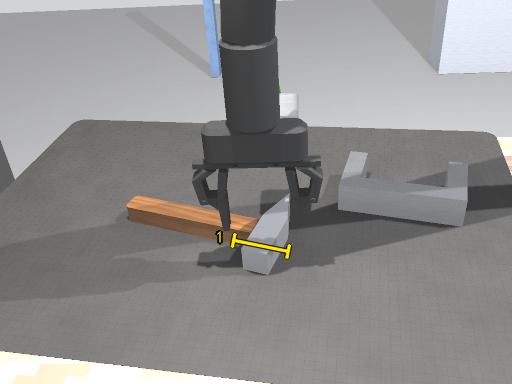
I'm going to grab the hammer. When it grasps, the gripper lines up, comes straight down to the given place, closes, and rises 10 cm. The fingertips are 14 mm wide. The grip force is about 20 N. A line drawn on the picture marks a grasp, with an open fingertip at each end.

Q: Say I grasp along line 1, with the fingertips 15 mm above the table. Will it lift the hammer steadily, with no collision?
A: Yes
